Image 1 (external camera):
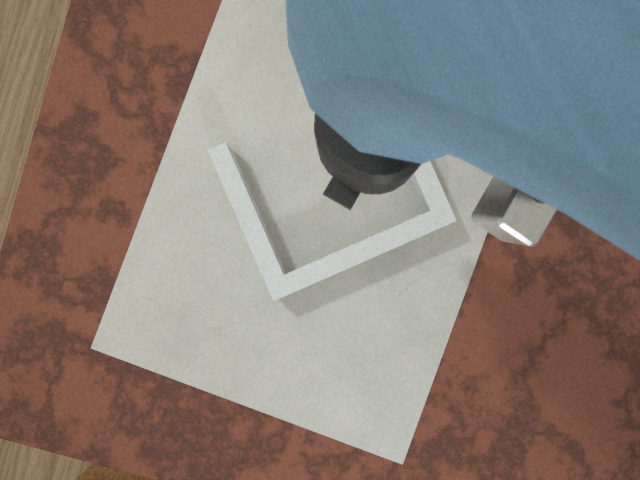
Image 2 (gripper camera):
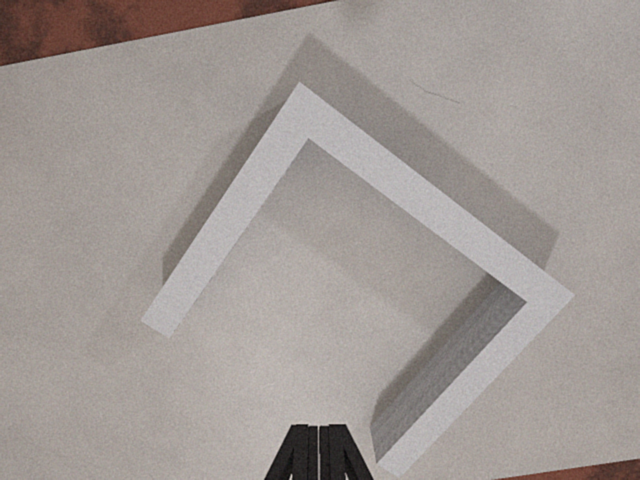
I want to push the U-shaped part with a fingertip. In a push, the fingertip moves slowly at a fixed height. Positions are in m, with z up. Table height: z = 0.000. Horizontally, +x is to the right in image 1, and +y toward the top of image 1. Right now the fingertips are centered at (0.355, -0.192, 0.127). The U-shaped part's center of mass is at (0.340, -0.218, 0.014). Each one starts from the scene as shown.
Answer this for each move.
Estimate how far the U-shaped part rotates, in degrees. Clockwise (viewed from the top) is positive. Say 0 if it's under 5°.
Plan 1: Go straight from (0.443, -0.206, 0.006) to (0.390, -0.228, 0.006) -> 10
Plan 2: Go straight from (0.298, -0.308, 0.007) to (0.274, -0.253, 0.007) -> 20
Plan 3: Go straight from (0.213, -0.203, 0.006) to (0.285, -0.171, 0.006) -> 20
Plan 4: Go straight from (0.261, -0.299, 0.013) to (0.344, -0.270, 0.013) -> -19
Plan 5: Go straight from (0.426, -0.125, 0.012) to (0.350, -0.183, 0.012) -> -10
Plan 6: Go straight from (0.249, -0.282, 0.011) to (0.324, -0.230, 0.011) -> 0
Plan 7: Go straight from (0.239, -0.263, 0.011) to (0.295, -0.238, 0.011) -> 0
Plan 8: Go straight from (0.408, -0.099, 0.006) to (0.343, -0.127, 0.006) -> -18
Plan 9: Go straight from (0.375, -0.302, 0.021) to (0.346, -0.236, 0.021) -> 0
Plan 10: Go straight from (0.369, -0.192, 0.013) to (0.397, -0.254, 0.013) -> 11
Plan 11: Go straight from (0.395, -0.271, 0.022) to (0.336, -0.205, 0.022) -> -13
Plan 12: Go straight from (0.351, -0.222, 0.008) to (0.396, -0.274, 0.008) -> 0
